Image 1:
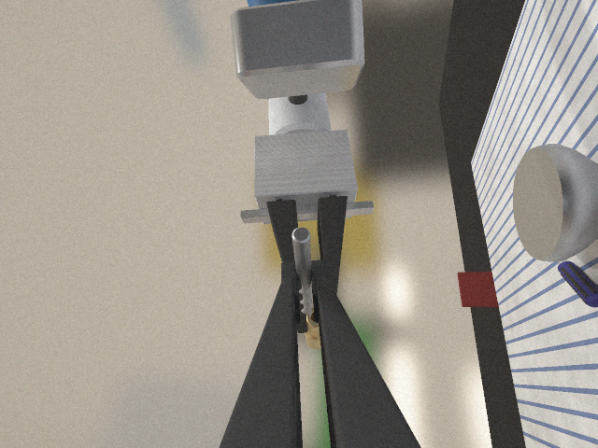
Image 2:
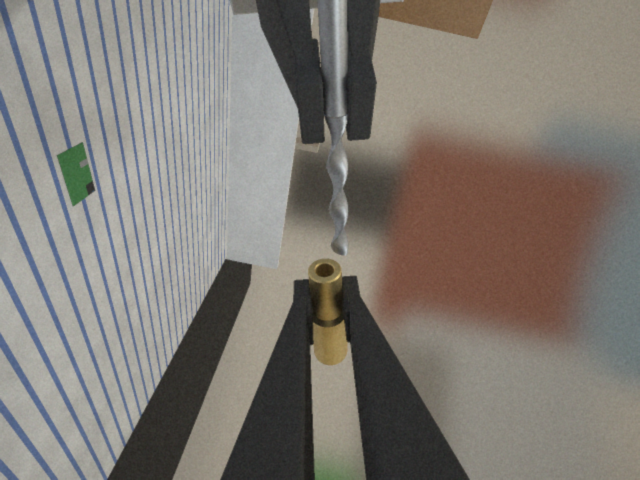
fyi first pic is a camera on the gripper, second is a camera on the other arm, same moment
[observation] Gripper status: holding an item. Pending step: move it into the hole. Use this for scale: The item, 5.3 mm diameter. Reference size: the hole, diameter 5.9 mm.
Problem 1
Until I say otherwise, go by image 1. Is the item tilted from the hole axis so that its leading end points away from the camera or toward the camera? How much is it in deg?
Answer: 0°
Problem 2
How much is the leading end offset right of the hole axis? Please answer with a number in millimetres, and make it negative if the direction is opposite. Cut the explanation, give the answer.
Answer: -4.9
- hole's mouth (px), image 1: [316, 316]
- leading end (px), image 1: [306, 312]
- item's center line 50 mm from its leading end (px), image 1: [303, 270]
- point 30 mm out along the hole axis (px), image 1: [317, 296]
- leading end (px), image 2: [339, 251]
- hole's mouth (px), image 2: [324, 269]
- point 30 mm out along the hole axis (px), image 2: [318, 189]
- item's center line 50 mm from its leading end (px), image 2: [334, 72]
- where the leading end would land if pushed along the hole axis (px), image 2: [340, 269]
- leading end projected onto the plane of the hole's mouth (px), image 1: [307, 316]
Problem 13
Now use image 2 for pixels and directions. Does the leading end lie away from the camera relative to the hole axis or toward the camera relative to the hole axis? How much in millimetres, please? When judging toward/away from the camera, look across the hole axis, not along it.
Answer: toward, 0.1 mm
